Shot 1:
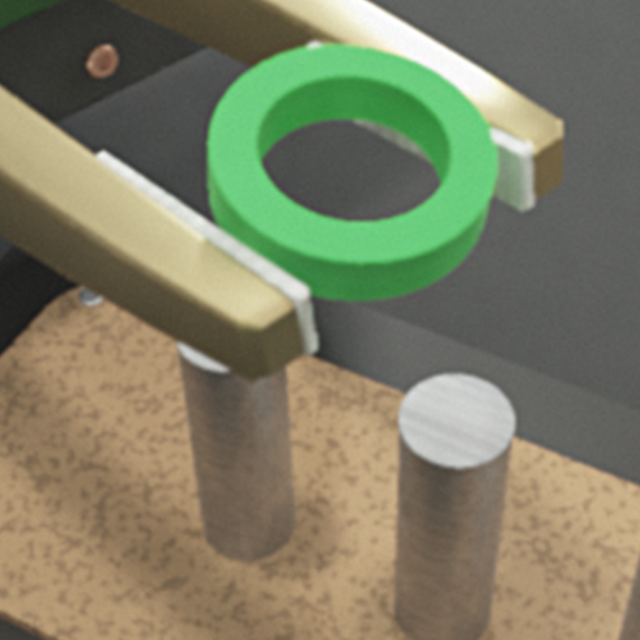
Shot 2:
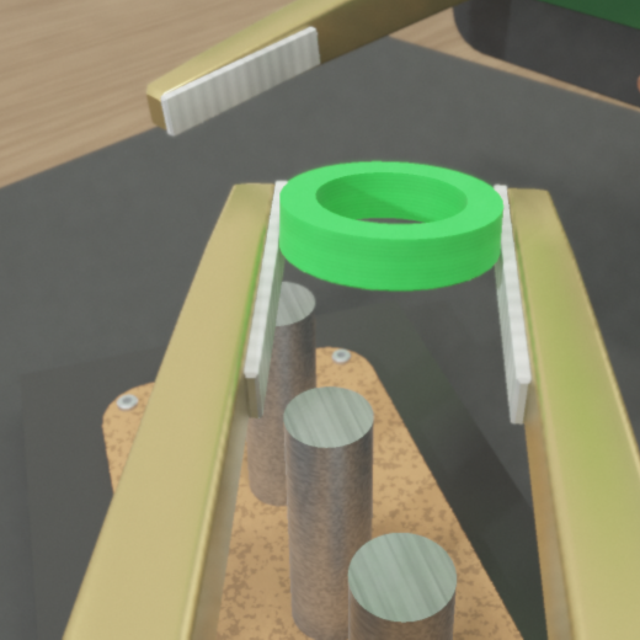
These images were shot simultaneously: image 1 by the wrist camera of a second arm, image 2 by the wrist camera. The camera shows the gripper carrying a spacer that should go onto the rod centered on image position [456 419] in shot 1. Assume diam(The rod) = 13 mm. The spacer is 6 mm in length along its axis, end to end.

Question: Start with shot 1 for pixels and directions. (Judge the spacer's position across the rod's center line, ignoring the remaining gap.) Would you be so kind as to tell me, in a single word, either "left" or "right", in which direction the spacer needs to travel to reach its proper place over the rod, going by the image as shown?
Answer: right
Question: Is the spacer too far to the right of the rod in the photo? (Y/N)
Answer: N
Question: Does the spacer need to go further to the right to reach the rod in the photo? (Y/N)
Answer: Y
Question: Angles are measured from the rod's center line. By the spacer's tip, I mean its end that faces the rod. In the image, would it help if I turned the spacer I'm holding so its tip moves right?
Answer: Yes
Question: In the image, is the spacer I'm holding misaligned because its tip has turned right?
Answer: No
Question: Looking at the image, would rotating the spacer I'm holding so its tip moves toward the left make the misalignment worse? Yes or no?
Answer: Yes
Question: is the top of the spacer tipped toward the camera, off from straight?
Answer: yes
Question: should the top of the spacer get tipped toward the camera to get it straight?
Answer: no
